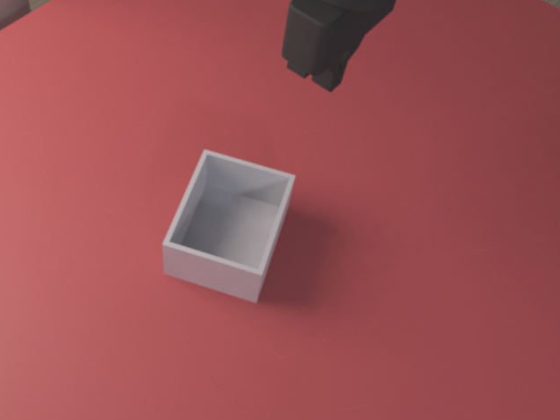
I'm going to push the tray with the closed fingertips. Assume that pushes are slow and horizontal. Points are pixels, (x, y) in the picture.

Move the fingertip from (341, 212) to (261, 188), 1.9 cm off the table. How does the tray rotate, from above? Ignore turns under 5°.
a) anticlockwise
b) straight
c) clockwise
a
